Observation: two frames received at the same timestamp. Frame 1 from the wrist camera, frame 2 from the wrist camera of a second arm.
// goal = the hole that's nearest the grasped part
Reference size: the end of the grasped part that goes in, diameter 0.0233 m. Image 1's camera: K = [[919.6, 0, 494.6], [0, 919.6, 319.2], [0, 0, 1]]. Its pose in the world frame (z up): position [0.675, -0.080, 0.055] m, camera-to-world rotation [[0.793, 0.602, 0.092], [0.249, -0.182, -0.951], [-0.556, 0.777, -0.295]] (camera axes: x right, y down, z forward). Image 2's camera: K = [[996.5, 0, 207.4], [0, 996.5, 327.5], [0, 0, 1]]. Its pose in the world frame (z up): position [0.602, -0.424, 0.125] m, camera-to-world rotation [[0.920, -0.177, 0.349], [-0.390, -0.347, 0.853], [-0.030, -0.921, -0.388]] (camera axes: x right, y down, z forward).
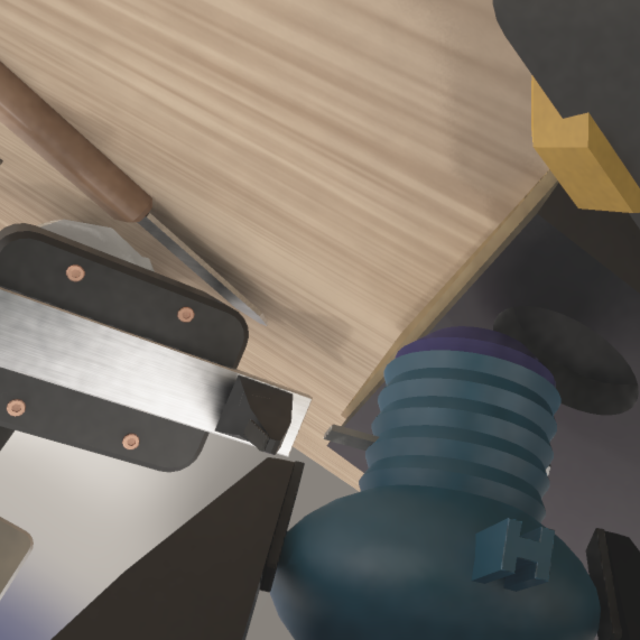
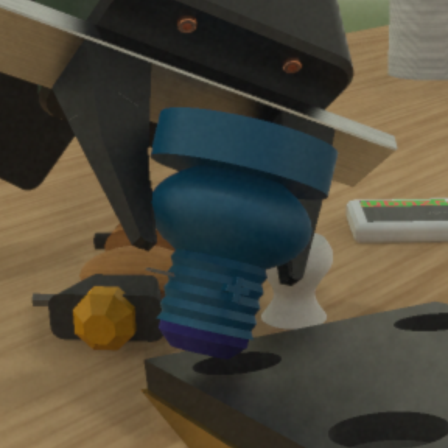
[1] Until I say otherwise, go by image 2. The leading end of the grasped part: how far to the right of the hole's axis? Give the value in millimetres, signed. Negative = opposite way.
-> -9.2
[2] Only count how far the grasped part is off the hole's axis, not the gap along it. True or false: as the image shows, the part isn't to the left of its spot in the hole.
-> False
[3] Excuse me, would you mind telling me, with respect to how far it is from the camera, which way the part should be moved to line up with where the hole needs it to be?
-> Farther from the camera
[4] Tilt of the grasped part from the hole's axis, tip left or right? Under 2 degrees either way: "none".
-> Left
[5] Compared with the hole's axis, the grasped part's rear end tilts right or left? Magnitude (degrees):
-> 19 degrees right
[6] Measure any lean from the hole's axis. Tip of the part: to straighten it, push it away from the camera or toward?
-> Away
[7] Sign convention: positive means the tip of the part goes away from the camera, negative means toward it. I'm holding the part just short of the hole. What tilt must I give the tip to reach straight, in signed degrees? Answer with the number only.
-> 10
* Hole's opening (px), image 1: [563, 362]
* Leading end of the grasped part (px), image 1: [478, 351]
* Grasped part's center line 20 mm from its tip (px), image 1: [455, 483]
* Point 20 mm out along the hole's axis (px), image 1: [496, 472]
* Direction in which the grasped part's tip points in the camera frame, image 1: [0.15, -0.88, 0.45]
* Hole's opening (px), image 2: [236, 363]
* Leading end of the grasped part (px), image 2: [199, 352]
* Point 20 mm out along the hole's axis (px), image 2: [228, 288]
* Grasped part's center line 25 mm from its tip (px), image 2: [221, 256]
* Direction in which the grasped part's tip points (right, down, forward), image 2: [-0.22, 0.97, 0.03]
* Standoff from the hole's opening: 5.5 mm
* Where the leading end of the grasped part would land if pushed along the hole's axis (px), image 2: [202, 372]
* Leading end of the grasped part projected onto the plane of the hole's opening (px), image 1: [497, 324]
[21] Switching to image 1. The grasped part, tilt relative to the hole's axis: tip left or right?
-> Left
